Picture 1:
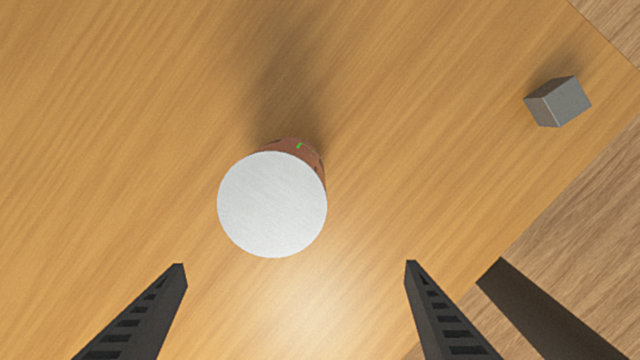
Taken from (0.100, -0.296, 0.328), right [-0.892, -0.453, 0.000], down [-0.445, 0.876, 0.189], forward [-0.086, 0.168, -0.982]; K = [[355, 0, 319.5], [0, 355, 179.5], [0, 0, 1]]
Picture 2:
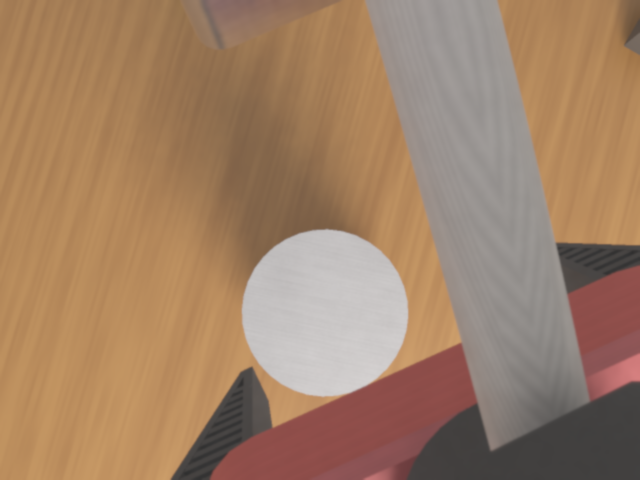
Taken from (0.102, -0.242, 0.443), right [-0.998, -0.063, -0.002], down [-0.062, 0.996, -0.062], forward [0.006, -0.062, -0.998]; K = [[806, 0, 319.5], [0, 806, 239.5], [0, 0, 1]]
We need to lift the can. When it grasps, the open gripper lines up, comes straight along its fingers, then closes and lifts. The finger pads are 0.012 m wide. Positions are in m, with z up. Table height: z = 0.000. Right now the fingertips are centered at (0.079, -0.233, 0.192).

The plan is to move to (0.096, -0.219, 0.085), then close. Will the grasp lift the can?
Yes.

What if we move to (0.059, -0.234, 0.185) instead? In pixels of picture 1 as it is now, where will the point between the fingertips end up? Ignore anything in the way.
(339, 282)

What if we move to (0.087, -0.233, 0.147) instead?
(288, 229)
